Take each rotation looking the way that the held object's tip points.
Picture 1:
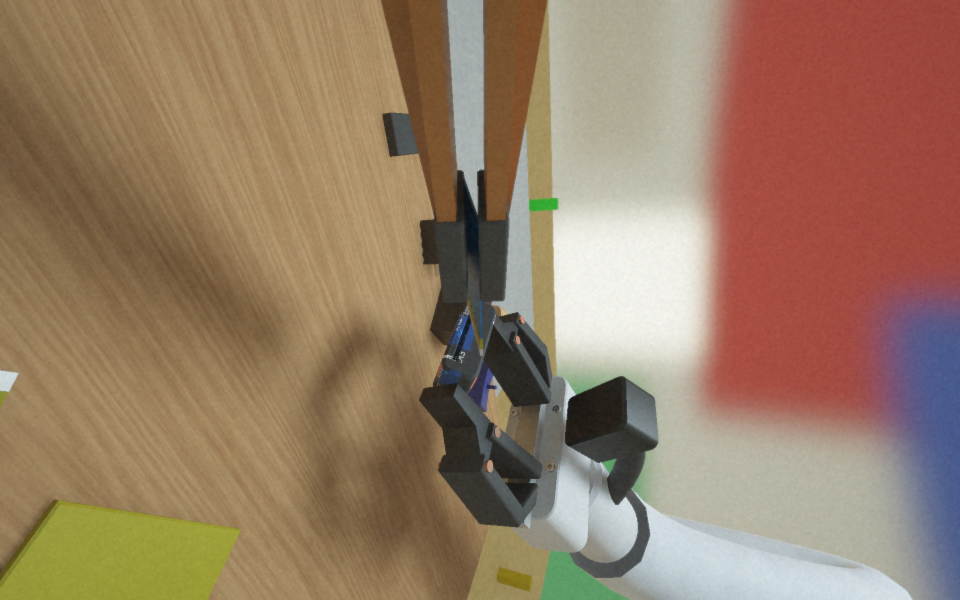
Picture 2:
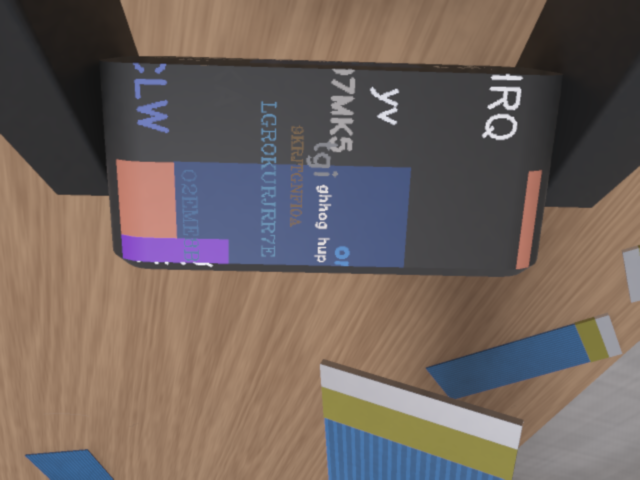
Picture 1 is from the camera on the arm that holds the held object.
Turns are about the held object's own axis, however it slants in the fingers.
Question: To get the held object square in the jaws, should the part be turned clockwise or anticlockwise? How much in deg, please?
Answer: Clockwise, 10.9°
